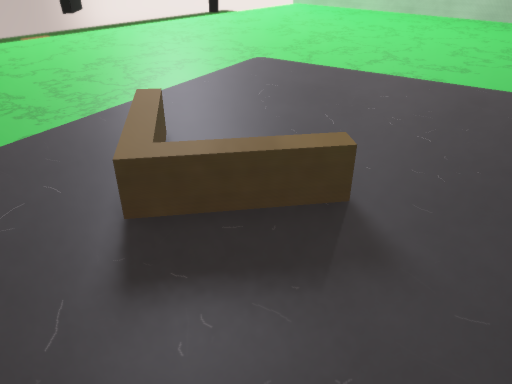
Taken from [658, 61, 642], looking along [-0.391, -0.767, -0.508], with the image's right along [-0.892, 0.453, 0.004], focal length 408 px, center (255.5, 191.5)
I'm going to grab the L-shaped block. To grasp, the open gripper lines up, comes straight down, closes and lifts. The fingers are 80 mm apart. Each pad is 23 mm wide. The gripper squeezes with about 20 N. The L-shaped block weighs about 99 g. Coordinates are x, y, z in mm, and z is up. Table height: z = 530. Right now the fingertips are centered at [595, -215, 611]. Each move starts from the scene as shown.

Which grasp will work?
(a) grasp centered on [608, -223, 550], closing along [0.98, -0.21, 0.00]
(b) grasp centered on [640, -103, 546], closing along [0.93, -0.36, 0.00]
(a)

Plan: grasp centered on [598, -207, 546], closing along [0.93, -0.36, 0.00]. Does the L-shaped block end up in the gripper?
Yes.
